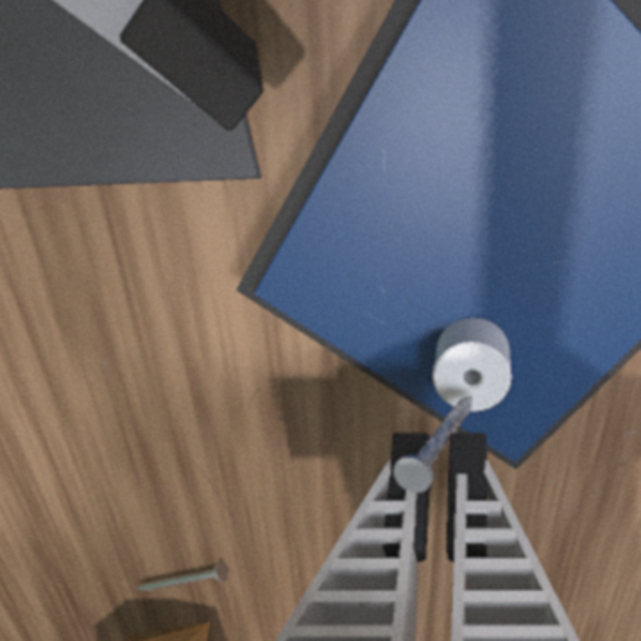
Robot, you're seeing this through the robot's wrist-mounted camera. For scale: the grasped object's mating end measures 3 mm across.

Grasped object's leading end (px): (471, 396)
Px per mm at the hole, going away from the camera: 4.3
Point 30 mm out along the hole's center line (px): (469, 466)
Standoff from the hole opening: 1.6 mm
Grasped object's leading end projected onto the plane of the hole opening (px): (471, 392)

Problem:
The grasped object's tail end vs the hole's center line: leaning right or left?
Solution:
Left

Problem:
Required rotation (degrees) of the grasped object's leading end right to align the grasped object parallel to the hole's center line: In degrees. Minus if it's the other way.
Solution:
-16

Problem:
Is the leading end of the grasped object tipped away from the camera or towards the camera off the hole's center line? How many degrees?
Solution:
6° away

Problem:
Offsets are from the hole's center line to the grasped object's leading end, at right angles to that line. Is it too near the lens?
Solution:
No
